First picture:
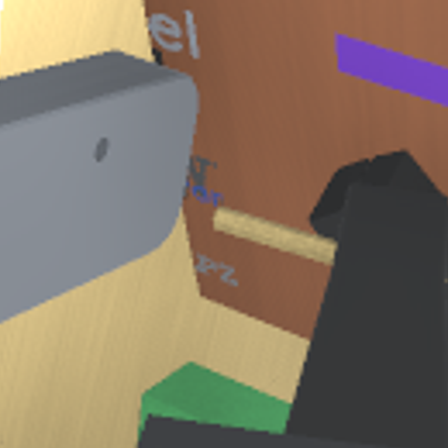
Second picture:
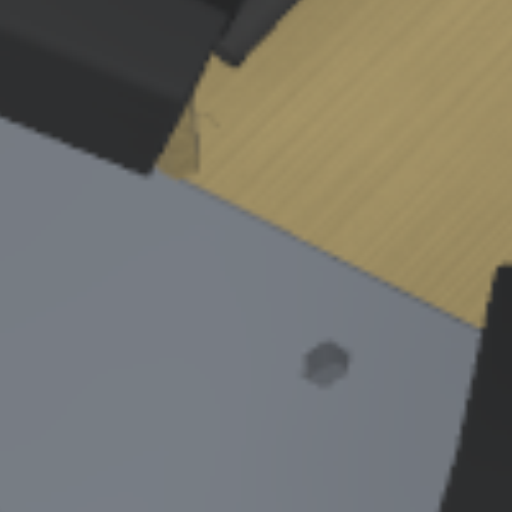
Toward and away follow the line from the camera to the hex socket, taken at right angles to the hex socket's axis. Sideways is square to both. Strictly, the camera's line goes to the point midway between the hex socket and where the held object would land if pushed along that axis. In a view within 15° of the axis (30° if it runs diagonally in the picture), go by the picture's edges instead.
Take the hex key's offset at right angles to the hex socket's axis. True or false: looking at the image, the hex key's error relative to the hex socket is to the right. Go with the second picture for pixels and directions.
False

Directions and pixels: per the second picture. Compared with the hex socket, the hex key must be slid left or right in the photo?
Right

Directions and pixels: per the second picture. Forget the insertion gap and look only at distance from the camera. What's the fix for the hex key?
Move it toward the camera.

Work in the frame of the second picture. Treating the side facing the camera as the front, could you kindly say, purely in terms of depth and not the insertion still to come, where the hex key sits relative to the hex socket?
Behind it

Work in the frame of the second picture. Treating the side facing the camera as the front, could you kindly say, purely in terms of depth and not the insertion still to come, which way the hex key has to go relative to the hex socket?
Toward the front
